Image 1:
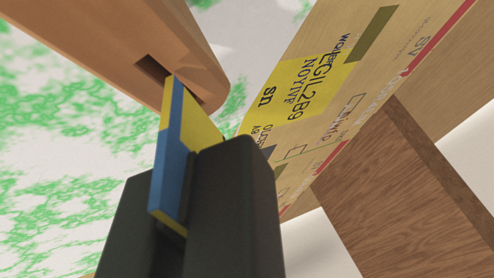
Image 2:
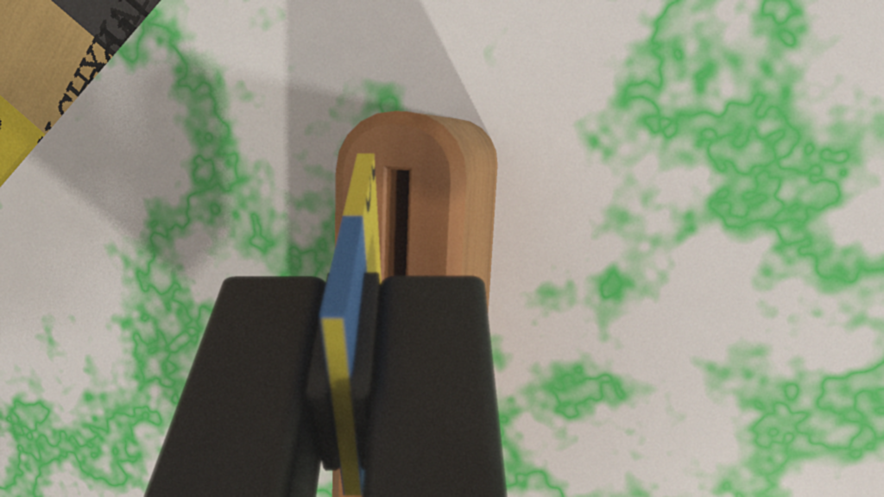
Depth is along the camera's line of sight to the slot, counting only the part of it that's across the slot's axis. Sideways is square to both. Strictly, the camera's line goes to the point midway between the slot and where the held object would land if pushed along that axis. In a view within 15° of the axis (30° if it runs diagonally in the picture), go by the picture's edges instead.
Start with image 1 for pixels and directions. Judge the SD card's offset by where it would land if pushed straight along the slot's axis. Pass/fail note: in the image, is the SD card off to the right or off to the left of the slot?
Off to the right

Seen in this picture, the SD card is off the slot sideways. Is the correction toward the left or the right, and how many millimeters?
Toward the left, 2.7 mm

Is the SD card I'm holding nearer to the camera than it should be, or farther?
It's farther than it should be.

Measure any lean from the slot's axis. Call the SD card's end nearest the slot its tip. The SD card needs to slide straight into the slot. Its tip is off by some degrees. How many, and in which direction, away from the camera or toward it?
18 degrees, away from the camera.

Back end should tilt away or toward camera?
away

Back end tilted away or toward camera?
toward

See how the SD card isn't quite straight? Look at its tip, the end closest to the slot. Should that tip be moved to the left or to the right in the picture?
Left

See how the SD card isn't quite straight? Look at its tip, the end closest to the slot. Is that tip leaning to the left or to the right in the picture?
Right

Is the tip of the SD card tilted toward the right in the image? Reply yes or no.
yes
